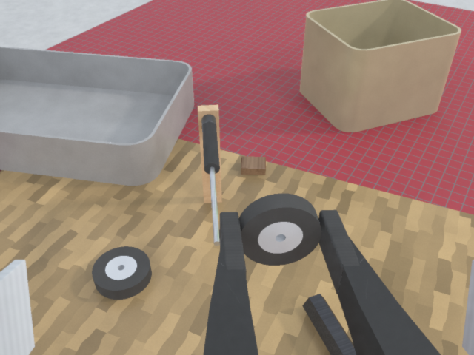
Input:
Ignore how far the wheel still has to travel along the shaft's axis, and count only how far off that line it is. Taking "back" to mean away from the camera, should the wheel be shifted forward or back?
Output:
back
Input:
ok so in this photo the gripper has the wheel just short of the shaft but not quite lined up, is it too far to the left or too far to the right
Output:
too far to the right
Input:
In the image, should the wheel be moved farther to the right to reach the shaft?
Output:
No
